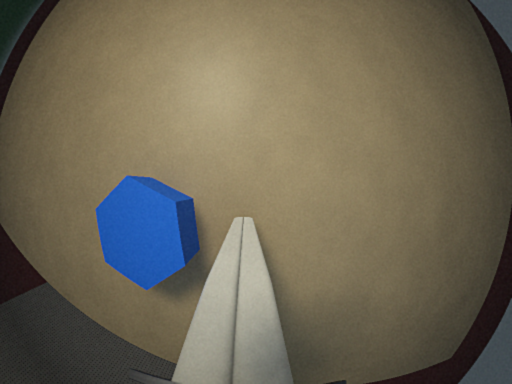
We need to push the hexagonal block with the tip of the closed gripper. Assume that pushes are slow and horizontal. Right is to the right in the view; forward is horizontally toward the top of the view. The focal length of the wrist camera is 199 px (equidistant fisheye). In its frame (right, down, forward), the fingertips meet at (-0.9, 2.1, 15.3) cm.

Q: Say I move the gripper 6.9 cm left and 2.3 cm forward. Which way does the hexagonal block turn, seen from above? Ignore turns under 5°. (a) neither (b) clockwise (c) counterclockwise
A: c

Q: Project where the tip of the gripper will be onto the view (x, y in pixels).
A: (161, 189)

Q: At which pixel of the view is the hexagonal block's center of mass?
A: (146, 230)

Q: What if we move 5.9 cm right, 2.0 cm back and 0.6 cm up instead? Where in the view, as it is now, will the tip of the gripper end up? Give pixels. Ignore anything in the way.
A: (318, 244)

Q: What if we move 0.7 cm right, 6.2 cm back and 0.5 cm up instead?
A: (253, 293)
